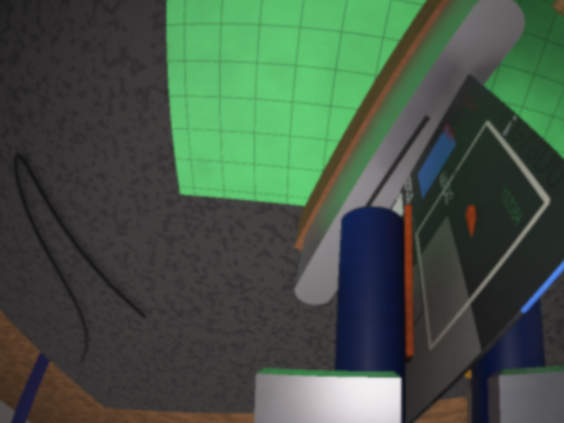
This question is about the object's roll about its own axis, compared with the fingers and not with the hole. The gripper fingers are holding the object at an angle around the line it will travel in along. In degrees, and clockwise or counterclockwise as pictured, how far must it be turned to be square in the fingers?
27 degrees, counterclockwise
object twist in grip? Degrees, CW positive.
+27°
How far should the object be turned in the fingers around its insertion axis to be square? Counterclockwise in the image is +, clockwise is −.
27°
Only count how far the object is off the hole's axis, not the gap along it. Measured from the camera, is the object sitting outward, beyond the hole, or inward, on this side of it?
Inward
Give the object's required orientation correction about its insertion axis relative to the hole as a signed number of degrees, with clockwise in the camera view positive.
4°
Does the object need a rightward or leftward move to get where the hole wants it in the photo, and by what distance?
Leftward, 15.8 mm
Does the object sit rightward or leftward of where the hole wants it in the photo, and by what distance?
Rightward, 15.8 mm
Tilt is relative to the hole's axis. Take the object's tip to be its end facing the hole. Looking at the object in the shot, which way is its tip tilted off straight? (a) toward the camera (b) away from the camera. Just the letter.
b
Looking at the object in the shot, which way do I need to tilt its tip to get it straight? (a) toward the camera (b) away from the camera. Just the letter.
a
